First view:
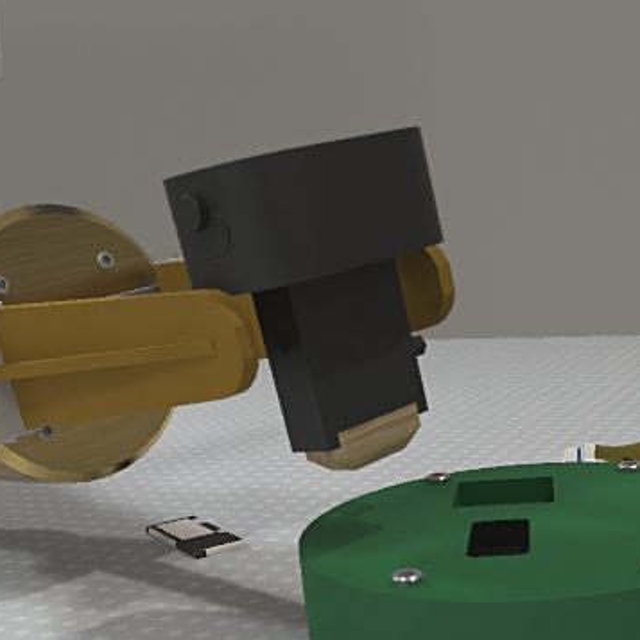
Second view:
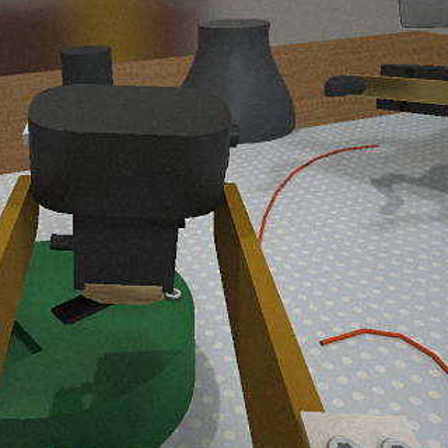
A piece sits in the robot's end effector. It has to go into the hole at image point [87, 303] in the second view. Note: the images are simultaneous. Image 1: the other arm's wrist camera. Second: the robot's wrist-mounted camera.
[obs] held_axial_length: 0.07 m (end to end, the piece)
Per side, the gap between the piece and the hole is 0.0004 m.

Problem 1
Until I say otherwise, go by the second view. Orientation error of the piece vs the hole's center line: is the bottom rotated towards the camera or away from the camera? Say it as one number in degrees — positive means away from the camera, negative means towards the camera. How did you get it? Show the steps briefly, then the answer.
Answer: If it were straight, the piece would be seen about 56° from end-on
It's seen about 50° from end-on
Its rear end leans 56 - 50 = 6° towards the camera, so its bottom points away from the camera
Answer: 6
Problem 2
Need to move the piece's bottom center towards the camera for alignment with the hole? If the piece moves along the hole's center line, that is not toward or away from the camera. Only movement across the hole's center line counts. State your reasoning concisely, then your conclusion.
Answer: The second view: bottom at (123, 295), hole at (87, 303)
The first view: bottom at (369, 459), hole at (499, 537)
Let g be the gap along the axis, d the offset away from the second view's camera, and s the offset to the right in the second view
s ≈ 13.3 mm
In the second view it looks 1.6 mm out along the axis: 0.83 g + 0.56 d - 0.02 s = 1.6
In the first view it looks 20.3 mm out along the axis: 0.96 g - 0.17 d - 0.24 s = 20.3
Solving: g = 19.9 mm, d = -26.1 mm
Answer: no
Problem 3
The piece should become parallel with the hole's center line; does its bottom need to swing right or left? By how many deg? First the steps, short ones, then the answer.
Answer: Bottom at (123, 295)
50 mm back along its center line: (127, 167)
If it were straight, that would be at (115, 160)
The difference has a component of 11.2 px right
At about 3.21 px/mm, that's 11.2 / 3.21 = 3.5 mm
Its rear end leans asin(3.5 / 50) = 4° that way, so its bottom points left
Answer: 4° right
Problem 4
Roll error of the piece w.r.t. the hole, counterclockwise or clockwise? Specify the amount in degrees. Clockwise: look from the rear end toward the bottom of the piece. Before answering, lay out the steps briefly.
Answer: Across its bottom, its midline runs from (97, 294) to (148, 296)
Matched to the hole, that would run from (102, 305) to (143, 286)
So it's rolled about 38° clockwise
Answer: 38° clockwise
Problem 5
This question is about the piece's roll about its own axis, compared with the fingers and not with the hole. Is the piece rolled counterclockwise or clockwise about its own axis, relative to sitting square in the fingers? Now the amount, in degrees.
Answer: 0°
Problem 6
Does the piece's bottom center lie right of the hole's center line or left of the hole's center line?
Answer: right
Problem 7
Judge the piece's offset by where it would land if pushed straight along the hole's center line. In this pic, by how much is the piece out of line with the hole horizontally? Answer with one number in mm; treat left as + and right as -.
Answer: -13.3 mm
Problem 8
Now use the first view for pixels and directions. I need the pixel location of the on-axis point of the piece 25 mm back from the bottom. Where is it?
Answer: (343, 354)
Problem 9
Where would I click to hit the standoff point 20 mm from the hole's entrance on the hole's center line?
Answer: (493, 454)
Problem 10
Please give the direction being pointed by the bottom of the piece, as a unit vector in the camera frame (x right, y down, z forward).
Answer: [0.21, 0.94, 0.28]
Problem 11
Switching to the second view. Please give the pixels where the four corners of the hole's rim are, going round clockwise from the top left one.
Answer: (48, 309), (106, 283), (126, 298), (66, 326)
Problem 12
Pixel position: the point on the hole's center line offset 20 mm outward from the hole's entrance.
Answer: (84, 260)
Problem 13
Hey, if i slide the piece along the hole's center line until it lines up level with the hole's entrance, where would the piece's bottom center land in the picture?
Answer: (126, 343)
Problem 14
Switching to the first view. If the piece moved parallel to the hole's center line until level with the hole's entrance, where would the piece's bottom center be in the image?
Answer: (377, 540)
